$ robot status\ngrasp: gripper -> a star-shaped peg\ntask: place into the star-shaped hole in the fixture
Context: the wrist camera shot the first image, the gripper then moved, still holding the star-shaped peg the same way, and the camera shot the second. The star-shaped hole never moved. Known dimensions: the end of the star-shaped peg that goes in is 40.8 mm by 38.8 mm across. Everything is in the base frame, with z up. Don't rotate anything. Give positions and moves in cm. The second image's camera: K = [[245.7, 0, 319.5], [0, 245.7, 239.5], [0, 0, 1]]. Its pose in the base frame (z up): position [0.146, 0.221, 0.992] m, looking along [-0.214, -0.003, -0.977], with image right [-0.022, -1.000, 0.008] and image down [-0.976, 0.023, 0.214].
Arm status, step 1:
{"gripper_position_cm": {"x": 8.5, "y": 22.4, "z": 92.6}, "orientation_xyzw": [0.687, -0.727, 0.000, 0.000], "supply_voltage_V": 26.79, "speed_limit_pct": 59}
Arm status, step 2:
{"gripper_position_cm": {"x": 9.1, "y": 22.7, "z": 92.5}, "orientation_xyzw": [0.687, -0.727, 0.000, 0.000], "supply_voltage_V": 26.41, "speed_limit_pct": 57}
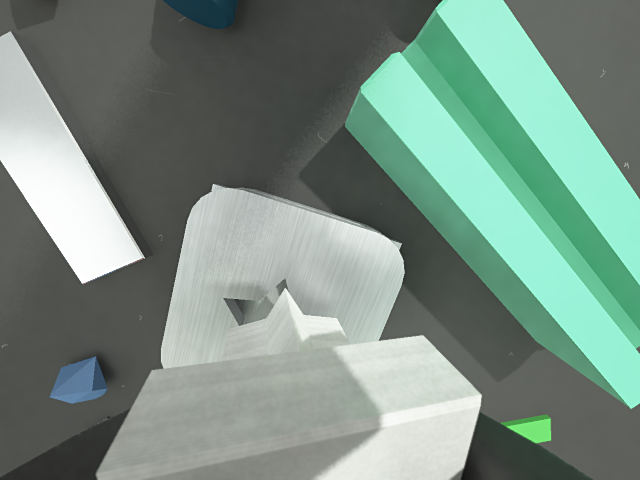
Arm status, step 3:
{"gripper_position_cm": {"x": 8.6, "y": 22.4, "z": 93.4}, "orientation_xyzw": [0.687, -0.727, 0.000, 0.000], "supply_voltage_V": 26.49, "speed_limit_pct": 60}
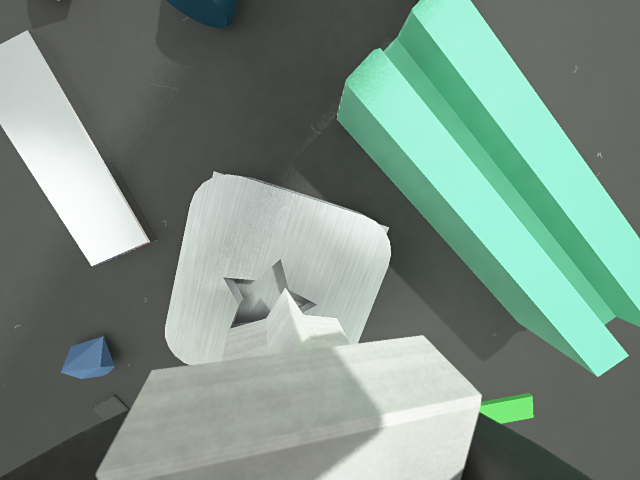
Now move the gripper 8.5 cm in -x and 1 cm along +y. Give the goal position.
{"x": 0.1, "y": 23.4, "z": 93.4}
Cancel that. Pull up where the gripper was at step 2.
{"x": 9.1, "y": 22.7, "z": 92.5}
